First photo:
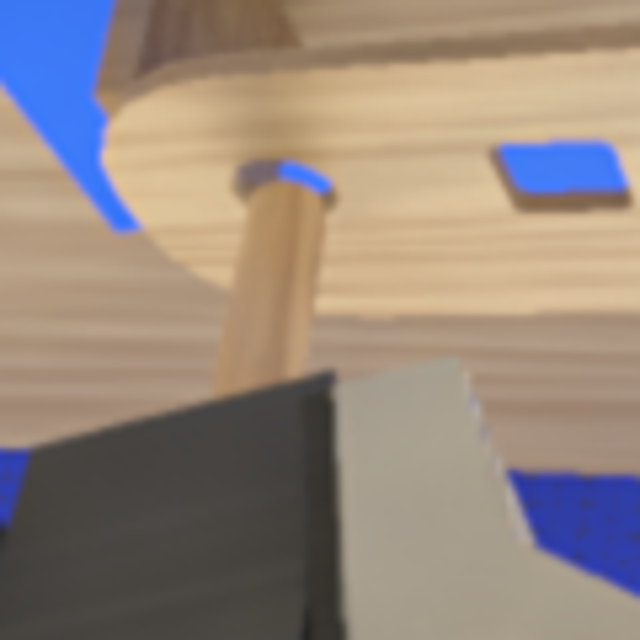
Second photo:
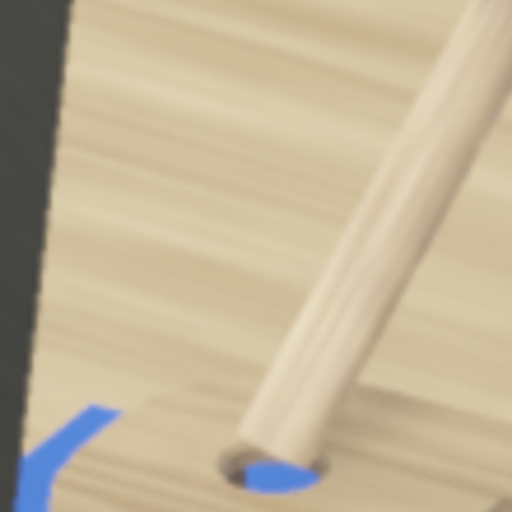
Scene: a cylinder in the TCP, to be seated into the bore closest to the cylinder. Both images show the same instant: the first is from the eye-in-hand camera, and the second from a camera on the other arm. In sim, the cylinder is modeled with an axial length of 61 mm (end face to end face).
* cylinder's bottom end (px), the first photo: (286,216)
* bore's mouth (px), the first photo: (282,190)
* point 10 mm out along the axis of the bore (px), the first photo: (256,319)
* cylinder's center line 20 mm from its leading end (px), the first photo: (261,368)
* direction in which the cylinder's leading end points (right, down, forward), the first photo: [0.10, -0.64, 0.77]
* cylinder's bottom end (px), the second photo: (273,448)
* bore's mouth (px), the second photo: (272,465)
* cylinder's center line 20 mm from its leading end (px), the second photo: (413,189)
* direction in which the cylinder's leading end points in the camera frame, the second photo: [-0.47, 0.88, -0.03]
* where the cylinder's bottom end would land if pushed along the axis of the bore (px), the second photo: (272,470)
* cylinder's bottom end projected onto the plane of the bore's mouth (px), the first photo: (290,195)
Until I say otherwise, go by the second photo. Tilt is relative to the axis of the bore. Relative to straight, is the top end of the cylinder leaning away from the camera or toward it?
It leans 20 degrees away from the camera.
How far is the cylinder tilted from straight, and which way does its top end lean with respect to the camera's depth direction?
20 degrees, top end away from the camera
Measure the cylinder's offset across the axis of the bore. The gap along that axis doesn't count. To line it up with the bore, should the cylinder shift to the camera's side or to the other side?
the other side
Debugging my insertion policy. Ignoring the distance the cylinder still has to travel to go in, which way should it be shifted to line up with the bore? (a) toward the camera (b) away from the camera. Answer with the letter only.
b
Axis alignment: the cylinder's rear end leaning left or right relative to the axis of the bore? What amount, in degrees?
27 degrees right
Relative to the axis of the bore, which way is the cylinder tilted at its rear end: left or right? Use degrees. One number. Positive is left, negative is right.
-27
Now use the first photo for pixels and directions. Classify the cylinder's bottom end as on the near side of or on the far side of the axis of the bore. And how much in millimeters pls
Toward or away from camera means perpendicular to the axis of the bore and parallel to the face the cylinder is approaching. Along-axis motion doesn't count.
0 mm
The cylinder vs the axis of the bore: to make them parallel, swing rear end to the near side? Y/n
no
